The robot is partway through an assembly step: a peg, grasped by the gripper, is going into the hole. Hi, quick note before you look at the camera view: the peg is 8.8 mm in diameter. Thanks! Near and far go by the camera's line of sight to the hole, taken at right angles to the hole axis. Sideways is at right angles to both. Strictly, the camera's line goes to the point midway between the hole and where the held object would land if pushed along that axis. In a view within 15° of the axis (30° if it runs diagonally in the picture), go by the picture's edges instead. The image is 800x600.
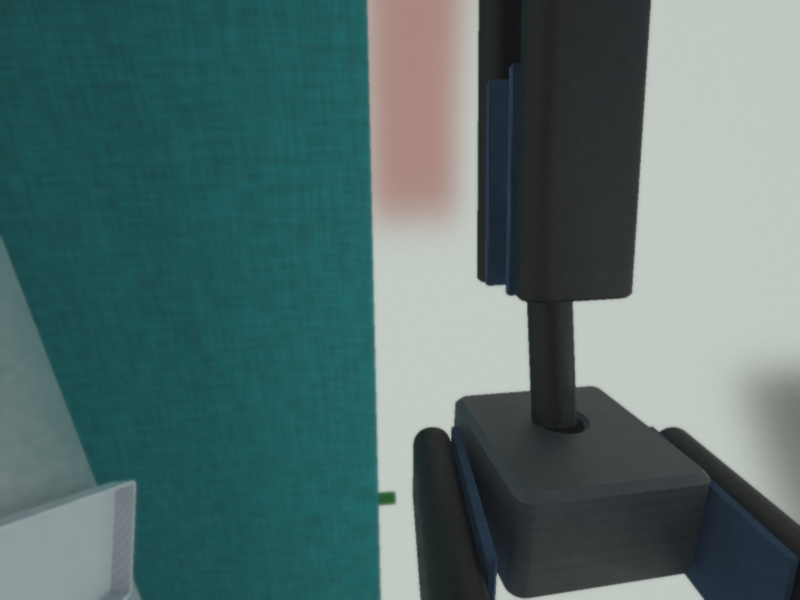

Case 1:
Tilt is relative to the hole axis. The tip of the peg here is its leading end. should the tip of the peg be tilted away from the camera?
yes
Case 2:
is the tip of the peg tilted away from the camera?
no
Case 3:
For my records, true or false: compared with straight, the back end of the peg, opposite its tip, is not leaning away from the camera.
False
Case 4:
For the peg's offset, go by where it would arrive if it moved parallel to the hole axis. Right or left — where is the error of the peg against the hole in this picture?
Left
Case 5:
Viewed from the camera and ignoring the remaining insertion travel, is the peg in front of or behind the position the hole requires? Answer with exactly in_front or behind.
in_front
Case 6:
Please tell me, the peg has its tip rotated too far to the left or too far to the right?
Too far to the right.
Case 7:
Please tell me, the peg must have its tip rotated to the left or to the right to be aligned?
To the left.
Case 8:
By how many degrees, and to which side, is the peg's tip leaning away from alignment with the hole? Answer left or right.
8 degrees, right
